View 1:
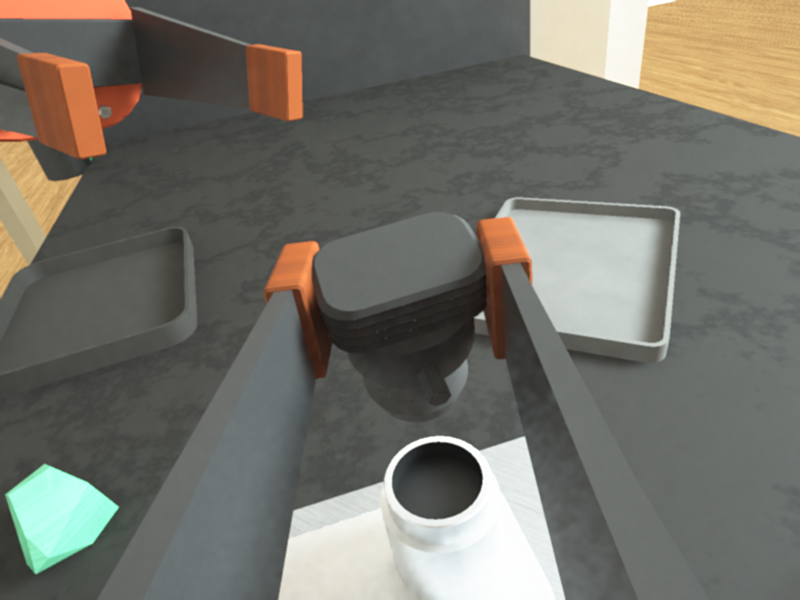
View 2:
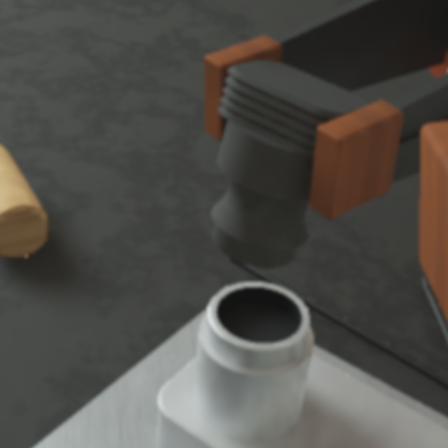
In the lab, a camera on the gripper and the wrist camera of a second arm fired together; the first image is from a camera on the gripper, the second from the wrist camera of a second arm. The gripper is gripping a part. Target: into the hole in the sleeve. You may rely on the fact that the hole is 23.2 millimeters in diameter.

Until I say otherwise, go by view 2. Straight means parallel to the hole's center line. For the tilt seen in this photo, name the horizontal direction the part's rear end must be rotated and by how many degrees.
Left, 9°

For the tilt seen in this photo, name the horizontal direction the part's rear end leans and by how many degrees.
Right, 9°

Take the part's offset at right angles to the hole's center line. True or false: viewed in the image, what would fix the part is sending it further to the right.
True

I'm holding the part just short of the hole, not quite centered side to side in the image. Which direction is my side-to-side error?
Leftward.

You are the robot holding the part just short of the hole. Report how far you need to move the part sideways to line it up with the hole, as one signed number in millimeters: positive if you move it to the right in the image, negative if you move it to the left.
+3.6 mm

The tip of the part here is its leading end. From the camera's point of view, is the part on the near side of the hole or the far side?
The near side.

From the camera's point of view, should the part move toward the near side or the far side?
Toward the far side.

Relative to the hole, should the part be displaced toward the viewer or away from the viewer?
Away from the viewer

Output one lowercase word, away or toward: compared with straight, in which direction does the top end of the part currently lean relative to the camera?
away
